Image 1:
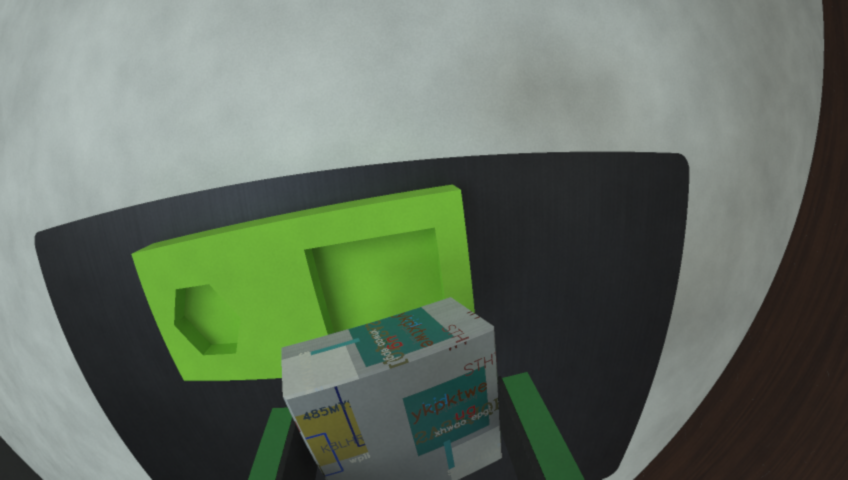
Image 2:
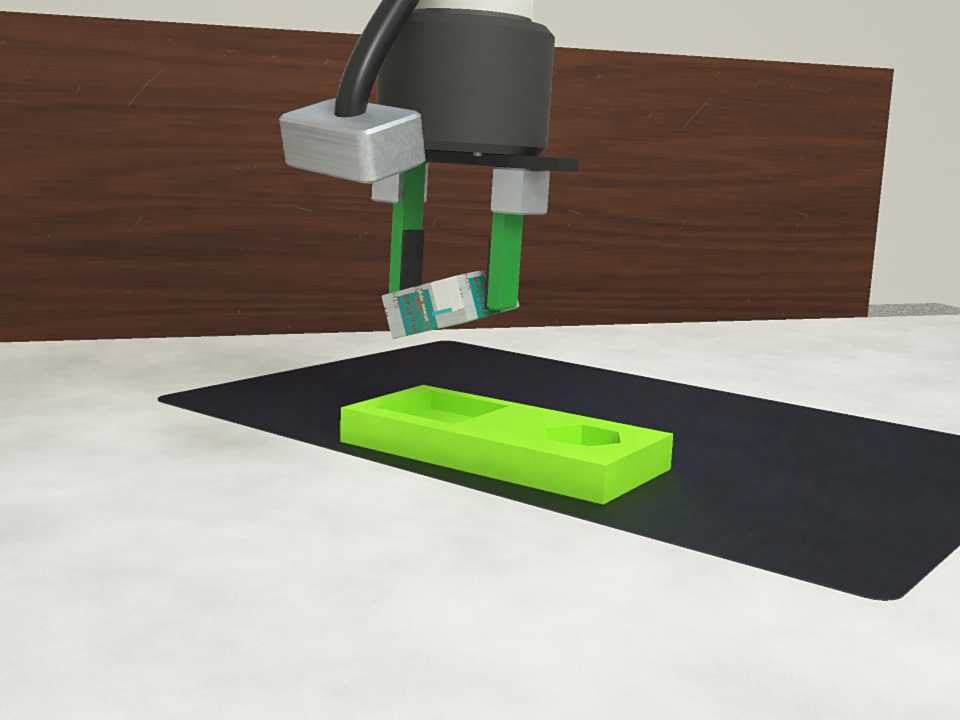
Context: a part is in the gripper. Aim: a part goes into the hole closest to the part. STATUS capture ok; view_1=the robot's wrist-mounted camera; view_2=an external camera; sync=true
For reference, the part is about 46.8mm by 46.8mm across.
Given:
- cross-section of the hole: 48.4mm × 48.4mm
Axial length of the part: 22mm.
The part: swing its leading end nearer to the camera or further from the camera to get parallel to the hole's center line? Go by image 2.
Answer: further
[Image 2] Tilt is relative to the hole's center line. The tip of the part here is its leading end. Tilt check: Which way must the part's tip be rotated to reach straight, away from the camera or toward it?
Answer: The tip must be rotated 9° away from the camera.
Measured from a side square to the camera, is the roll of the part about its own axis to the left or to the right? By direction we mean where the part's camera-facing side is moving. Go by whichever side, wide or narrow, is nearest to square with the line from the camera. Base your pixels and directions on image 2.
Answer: left
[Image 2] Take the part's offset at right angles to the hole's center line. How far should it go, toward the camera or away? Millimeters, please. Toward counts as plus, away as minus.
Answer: +9.4 mm
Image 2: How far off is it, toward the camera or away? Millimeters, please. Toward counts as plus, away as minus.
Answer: -9.4 mm
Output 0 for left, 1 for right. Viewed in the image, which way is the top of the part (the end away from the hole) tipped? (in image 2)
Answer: 0
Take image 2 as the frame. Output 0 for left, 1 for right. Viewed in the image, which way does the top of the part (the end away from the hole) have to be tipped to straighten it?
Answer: 1
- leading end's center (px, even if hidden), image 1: [387, 391]
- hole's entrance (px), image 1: [380, 299]
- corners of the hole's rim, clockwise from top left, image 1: [303, 249], [434, 227], [450, 341], [335, 359]
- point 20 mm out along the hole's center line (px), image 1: [378, 325]
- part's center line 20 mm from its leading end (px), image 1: [412, 435]
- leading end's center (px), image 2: [456, 323]
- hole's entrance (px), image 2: [442, 406]
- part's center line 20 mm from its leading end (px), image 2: [446, 284]
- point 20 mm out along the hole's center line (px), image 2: [443, 367]
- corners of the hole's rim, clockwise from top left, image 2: [373, 407], [431, 390], [509, 405], [454, 424]
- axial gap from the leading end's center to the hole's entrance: 40.6 mm
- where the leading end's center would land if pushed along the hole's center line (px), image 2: [453, 402]
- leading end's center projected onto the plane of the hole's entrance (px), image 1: [388, 323]
